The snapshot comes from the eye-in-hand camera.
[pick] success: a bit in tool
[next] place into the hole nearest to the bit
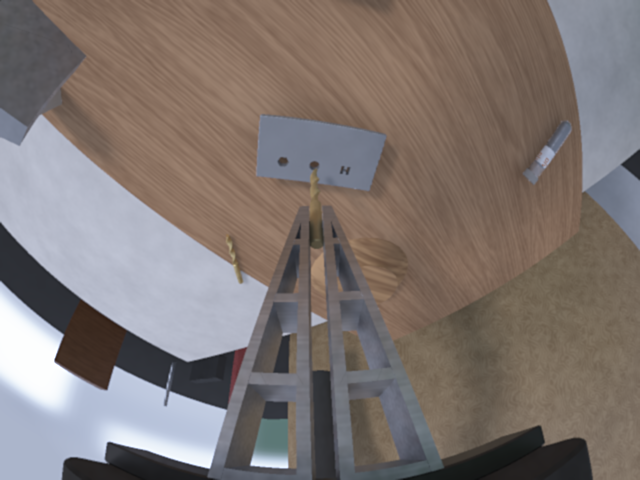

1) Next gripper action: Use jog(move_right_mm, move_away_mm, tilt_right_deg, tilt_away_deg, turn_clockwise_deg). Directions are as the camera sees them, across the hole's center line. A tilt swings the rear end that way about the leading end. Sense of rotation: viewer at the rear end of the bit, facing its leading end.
jog(0.0, 0.4, 0, 0, 0)

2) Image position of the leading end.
[314, 171]

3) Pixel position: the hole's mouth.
[314, 165]

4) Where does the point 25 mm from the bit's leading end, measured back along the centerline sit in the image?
[315, 194]

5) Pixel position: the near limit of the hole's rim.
[314, 161]

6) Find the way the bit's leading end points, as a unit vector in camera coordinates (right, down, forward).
[-0.04, -0.67, 0.74]

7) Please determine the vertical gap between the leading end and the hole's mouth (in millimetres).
9.1 mm

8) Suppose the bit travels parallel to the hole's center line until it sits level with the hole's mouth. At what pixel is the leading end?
[314, 165]

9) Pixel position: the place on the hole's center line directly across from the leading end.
[314, 172]

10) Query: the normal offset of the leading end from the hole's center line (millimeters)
0.4 mm
